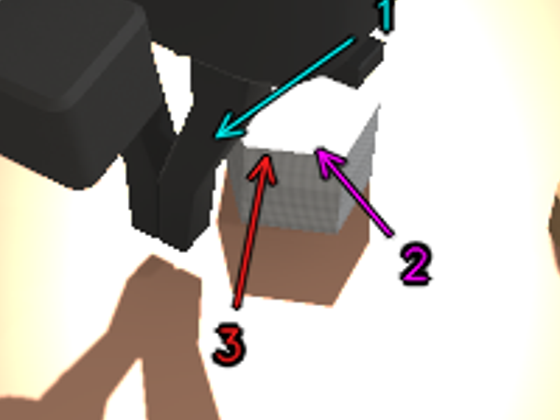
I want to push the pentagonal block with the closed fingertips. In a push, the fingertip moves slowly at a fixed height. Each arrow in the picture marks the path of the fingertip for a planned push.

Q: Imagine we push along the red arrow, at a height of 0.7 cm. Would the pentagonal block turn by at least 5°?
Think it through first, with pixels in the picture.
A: The push goes from (236, 306) to (266, 158).
In the picture, it goes mostly up.
The center of mass is at (298, 146). Projected to the push's height, it's at (296, 165).
The push's line passes left of the center of mass.
Pushing up, left of the center of mass, turns it clockwise.
Answer: Yes.
